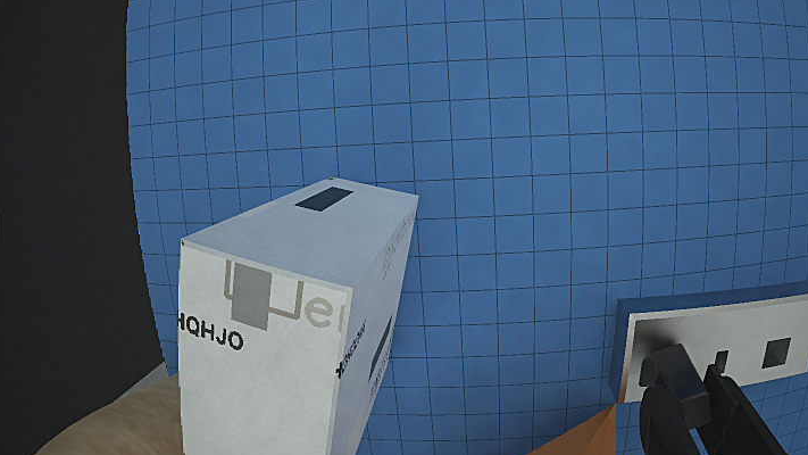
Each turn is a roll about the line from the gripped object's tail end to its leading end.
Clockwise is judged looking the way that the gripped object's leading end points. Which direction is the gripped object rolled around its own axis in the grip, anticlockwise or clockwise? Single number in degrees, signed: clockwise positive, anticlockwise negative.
-19
